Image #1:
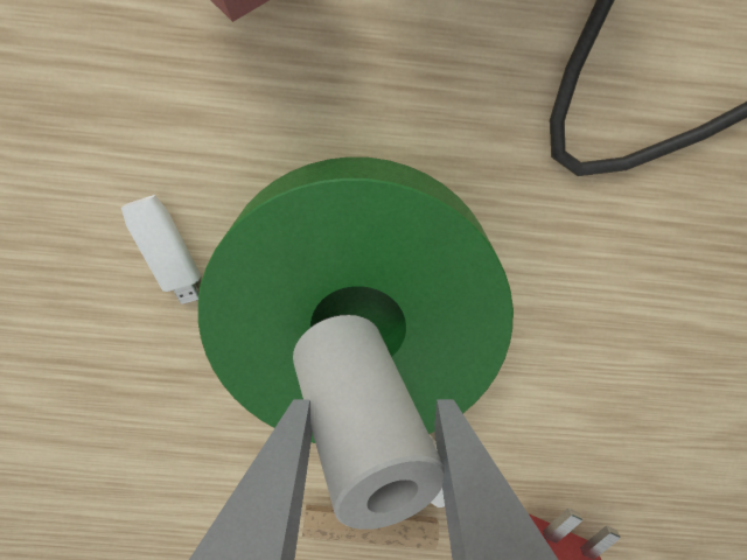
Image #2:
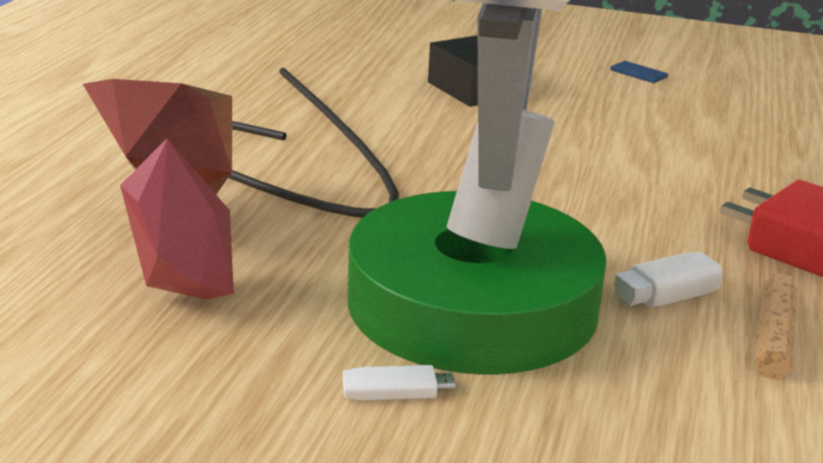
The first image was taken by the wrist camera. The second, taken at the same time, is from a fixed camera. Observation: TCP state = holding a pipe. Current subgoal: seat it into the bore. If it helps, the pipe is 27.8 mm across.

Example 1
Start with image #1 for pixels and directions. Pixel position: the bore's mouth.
(358,328)

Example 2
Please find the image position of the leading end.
(337,350)

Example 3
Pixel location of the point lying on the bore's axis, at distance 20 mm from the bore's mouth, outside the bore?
(356,366)

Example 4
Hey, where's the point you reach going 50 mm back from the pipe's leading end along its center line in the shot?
(392,496)

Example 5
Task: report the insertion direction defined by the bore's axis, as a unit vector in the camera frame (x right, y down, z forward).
[0.00, -0.45, 0.89]

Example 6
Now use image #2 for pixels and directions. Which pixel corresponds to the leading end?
(481,236)

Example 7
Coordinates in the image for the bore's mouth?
(473,244)

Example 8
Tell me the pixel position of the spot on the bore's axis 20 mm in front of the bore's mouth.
(477,197)

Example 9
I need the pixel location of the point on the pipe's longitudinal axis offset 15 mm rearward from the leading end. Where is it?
(493,199)

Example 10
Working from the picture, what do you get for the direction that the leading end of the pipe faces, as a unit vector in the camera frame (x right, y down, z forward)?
[-0.27, 0.94, 0.18]

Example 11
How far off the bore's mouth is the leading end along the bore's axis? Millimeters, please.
7 mm

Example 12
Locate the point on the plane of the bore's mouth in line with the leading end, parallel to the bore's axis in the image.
(480,252)

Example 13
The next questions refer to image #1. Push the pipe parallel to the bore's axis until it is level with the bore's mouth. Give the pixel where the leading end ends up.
(339,337)

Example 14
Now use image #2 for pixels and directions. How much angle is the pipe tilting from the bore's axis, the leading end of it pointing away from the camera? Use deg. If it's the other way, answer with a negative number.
-17

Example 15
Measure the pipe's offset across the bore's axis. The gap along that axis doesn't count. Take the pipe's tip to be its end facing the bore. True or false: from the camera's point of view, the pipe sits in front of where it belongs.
True

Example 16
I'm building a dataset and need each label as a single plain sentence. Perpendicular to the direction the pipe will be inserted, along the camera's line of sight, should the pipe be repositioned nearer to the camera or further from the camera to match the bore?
It should be repositioned further from the camera.

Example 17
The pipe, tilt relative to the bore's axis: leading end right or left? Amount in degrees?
Left, 12°

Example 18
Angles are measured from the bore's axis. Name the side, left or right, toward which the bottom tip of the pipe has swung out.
left
